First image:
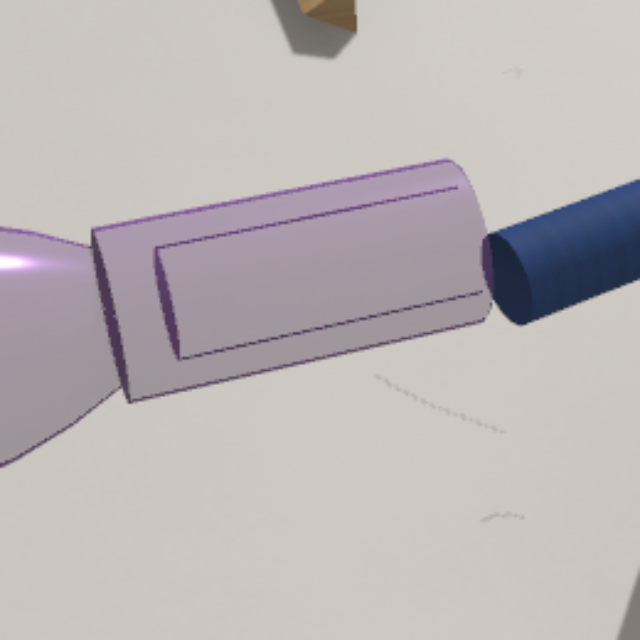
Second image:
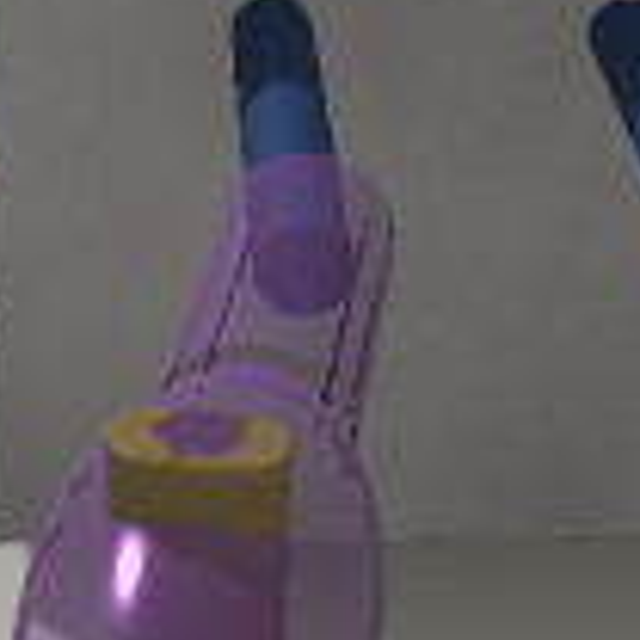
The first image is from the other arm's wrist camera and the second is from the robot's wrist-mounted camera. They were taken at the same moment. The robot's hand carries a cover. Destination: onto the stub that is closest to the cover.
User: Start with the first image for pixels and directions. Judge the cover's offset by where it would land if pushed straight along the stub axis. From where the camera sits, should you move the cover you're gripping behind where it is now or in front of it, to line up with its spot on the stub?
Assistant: Behind

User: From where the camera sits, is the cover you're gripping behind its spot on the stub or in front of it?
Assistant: In front

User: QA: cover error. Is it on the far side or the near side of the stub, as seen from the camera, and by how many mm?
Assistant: Near side, 3.2 mm

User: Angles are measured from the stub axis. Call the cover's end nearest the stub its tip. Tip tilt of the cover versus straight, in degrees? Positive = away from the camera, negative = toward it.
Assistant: -8°

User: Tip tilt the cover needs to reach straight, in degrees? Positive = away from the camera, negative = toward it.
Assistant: +8°

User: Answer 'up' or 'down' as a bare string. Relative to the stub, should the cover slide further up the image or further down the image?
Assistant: down

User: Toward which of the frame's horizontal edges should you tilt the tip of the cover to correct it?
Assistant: Toward the top edge

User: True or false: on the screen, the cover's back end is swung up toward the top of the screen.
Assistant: True
